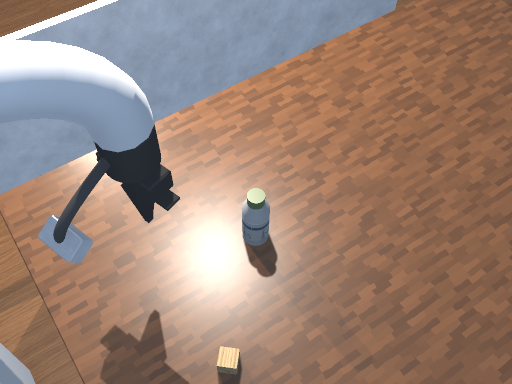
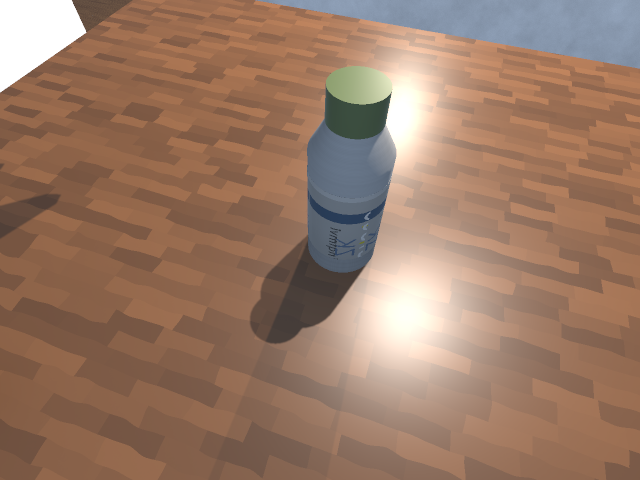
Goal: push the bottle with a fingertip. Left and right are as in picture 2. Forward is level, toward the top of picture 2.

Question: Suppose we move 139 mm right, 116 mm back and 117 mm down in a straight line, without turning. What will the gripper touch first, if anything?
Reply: The bottle
